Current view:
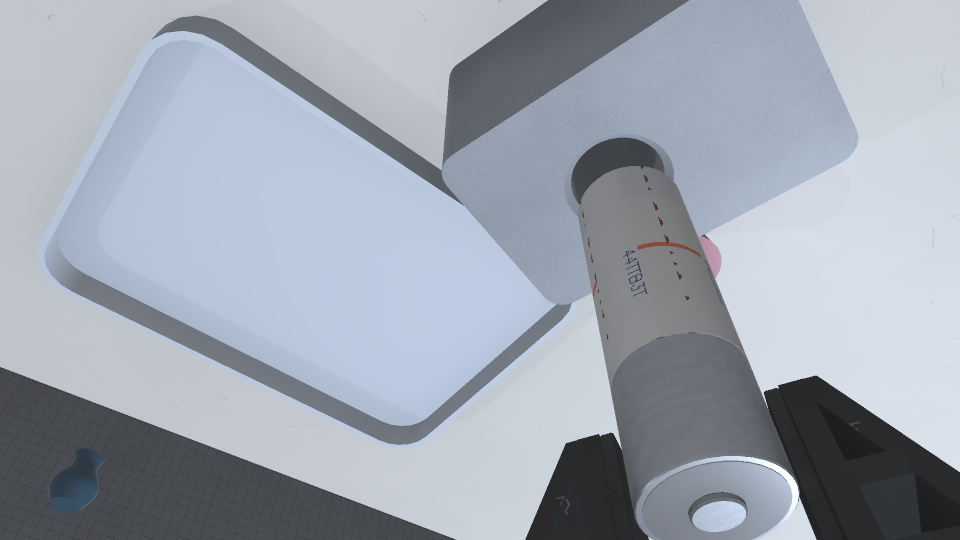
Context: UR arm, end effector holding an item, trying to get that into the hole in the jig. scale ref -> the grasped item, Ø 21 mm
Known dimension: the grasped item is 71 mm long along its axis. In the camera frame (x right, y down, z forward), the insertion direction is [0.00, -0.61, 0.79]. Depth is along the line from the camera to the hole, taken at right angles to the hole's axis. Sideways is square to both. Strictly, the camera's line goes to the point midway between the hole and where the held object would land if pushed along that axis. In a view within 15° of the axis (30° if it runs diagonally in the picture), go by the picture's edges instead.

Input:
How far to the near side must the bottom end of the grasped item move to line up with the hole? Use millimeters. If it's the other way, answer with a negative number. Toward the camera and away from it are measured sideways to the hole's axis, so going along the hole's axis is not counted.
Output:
-11.8
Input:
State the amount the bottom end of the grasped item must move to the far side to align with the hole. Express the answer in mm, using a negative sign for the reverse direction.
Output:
11.8
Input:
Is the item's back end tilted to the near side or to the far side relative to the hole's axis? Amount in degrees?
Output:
0°
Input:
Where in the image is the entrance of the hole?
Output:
[618, 183]
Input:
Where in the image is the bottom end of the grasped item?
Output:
[629, 209]
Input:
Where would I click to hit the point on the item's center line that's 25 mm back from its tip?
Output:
[652, 287]
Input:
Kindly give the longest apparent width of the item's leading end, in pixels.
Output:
105 px
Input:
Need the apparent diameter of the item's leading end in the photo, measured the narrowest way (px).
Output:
84 px
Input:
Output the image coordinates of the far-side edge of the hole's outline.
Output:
[629, 219]
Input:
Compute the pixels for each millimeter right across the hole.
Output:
4.2
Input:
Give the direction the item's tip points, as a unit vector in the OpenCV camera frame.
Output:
[0.00, -0.61, 0.79]
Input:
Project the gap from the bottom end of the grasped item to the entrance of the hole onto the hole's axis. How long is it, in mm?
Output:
29.0 mm
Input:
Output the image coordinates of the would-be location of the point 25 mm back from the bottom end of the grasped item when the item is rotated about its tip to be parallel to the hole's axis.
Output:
[652, 287]
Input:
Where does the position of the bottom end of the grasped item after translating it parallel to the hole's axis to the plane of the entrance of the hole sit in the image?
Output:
[609, 142]
